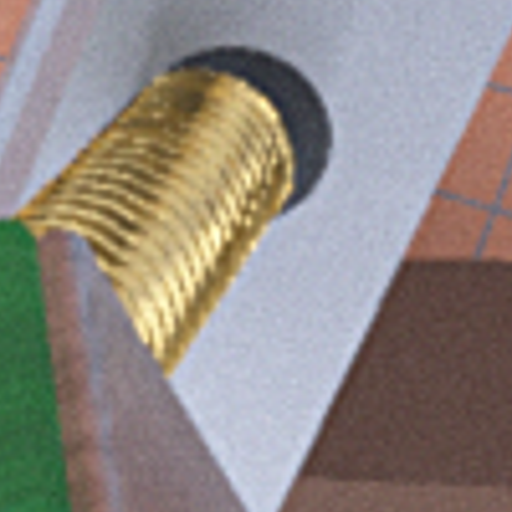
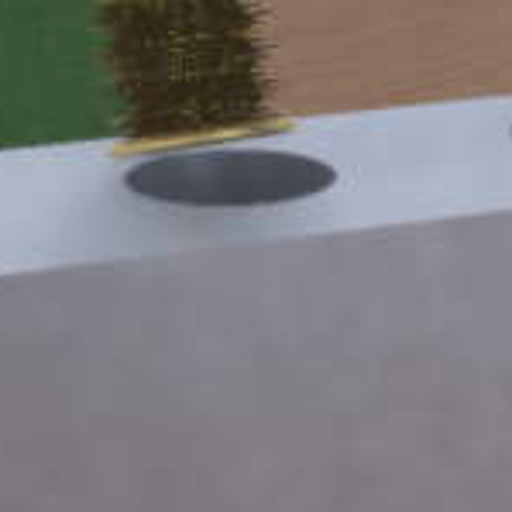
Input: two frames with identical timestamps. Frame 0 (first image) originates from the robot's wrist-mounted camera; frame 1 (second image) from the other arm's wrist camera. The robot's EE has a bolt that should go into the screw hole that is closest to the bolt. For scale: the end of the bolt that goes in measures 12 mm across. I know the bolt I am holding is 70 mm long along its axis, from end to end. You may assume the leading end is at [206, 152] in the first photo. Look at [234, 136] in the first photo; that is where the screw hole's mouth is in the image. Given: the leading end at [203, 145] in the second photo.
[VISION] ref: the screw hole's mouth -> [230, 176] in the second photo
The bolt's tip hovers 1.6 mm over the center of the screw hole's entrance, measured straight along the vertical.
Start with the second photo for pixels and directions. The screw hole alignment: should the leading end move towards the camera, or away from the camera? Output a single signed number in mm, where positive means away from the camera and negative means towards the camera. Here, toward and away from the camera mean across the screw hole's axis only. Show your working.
The second photo: leading end at [203, 145], screw hole at [230, 176]
The first photo: leading end at [206, 152], screw hole at [234, 136]
Let g be the gap along the axis, d the offset away from the second photo's camera, and s the offset to the right in the second photo
s ≈ -1.5 mm
In the second photo it looks 1.8 mm out along the axis: 0.97 g + 0.26 d = 1.8
In the first photo it looks -1.8 mm across the axis (right is positive): -0.75 d + 0.66 s = -1.8
Solving: g = 1.6 mm, d = 1.1 mm
Final answer: -1.1
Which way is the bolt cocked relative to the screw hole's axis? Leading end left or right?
right
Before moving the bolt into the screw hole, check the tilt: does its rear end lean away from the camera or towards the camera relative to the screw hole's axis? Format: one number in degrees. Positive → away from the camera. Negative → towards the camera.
14
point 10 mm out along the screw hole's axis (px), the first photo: [233, 204]
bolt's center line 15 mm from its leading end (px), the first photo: [134, 239]
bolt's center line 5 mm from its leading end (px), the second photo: [186, 57]
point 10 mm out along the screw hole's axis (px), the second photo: [219, 1]
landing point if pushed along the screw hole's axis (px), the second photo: [205, 172]
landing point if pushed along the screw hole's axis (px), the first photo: [206, 142]
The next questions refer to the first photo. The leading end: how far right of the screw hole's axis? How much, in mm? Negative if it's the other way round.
-1.8
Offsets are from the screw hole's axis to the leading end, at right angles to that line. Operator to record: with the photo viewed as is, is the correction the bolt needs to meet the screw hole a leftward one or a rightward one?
Rightward
